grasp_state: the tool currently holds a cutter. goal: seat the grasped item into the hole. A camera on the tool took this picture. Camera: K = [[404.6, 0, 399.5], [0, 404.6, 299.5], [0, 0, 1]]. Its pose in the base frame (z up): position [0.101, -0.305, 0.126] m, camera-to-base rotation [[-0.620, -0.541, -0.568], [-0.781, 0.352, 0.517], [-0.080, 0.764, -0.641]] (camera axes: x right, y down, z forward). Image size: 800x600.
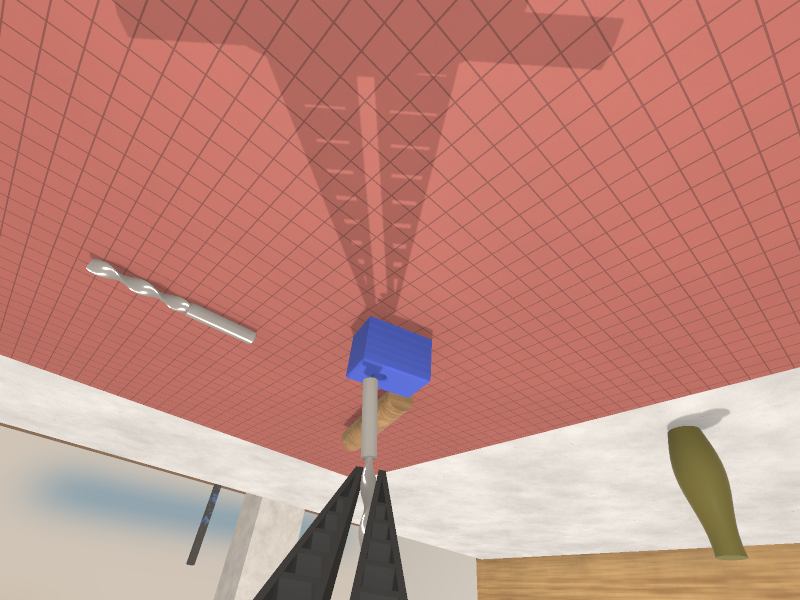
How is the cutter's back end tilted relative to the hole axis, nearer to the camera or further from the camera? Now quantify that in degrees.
further, 7.4°

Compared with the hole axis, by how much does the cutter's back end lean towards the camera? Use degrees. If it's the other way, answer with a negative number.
-7.4

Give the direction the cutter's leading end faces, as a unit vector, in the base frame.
[0.17, -0.01, -0.99]

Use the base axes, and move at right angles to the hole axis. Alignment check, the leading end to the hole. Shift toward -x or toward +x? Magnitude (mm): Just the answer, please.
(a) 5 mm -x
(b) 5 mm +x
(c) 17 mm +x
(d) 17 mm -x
a

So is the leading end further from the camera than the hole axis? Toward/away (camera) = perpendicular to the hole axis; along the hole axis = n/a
no

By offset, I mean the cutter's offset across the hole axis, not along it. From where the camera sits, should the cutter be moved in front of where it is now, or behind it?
behind

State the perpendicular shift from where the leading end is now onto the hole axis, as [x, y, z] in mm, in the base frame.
[-4.8, -0.7, 0.0]

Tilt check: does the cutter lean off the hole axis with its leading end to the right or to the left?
left

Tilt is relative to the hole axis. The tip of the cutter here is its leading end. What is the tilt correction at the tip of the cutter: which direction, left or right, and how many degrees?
Right, 6.5°

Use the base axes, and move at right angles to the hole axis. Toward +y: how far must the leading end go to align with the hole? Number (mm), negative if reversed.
-1

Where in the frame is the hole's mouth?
[378, 377]

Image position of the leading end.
[370, 378]

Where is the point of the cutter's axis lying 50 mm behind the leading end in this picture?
[368, 490]

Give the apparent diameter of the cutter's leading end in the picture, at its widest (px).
12 px

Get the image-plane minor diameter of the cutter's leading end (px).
4 px

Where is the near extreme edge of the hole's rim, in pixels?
[379, 374]

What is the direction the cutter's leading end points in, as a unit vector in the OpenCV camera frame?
[-0.02, -0.85, 0.53]

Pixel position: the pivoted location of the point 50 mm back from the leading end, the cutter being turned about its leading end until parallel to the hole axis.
[355, 486]

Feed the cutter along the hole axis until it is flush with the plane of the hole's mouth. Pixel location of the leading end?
[371, 374]
